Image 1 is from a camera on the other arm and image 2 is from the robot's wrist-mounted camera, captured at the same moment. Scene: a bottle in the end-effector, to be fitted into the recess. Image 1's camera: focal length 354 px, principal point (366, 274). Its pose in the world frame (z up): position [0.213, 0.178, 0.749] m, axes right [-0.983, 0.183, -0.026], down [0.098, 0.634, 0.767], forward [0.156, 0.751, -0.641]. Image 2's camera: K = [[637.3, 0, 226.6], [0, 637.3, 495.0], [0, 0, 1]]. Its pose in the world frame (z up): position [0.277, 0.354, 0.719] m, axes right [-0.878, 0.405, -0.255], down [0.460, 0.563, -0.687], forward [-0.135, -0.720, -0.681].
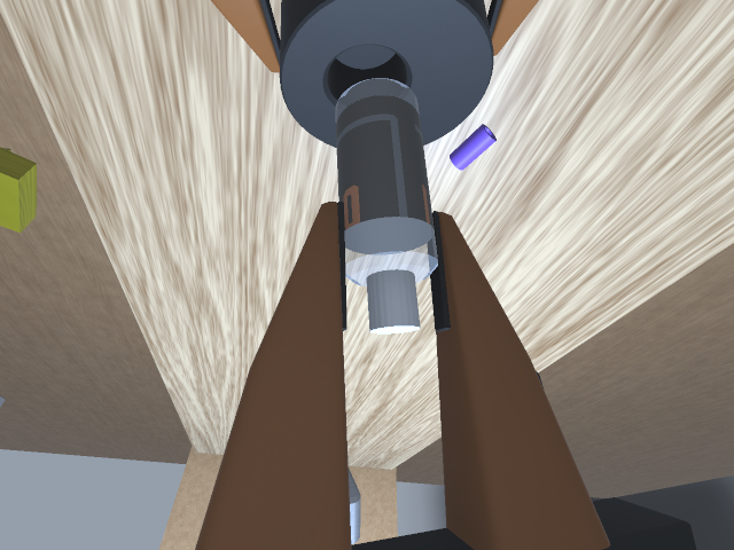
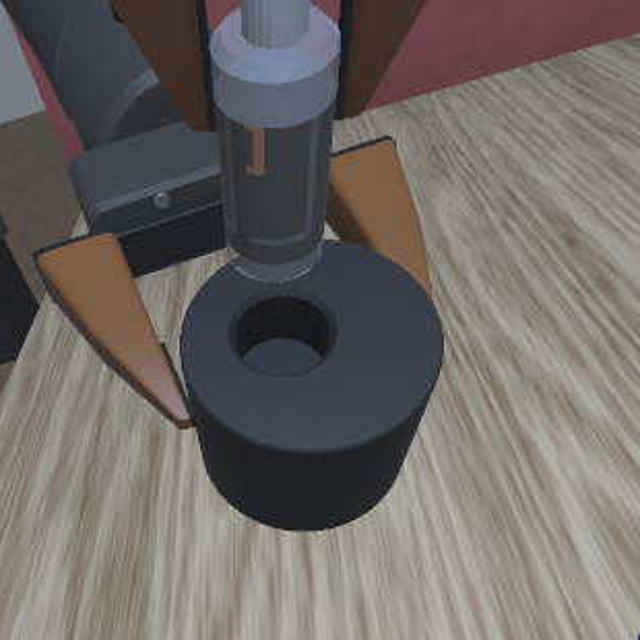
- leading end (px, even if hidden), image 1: (376, 106)
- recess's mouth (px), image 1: (367, 84)
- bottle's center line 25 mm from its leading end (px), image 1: (382, 188)
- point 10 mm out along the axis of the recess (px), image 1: (369, 111)
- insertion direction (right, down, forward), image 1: [-0.05, -0.96, 0.28]
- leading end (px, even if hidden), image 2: (274, 252)
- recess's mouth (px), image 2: (282, 331)
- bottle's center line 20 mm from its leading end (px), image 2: (274, 177)
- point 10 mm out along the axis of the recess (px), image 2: (282, 304)
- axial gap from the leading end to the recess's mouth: 17 mm
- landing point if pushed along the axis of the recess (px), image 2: (274, 301)
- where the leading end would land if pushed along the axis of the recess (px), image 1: (372, 56)
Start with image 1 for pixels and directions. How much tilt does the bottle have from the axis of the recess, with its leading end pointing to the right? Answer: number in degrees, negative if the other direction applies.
-1
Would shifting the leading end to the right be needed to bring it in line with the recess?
no
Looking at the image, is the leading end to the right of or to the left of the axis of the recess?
right
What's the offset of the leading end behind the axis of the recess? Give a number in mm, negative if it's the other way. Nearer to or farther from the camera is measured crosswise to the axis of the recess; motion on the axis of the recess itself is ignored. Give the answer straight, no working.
-9
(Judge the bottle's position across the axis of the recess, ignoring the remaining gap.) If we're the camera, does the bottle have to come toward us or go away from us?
away from us
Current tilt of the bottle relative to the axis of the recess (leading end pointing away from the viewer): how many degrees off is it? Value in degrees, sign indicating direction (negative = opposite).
1
